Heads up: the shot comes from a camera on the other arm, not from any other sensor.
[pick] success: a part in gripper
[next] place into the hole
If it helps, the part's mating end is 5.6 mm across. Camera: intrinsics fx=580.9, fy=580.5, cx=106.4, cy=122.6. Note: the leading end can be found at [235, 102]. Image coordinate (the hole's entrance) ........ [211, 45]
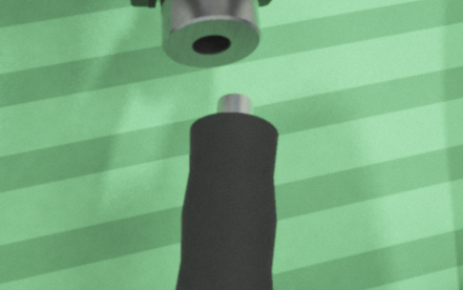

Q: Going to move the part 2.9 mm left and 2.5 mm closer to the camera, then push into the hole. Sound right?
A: No. Tilt the part's rear end 7 deg right and 8 deg farther from the camera, pivoting on its leading end. Then make that move, and push it straight in.
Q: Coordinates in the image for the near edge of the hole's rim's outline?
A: [210, 35]
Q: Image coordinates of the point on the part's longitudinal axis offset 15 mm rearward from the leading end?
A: [230, 188]
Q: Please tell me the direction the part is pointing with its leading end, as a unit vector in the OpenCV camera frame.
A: [0.16, -0.86, 0.48]
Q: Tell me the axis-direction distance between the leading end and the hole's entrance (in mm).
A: 9.4
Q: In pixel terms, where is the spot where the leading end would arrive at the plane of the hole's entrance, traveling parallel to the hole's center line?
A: [230, 50]
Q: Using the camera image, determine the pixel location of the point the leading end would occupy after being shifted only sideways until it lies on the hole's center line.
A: [215, 97]
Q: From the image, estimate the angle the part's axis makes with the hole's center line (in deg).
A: 11
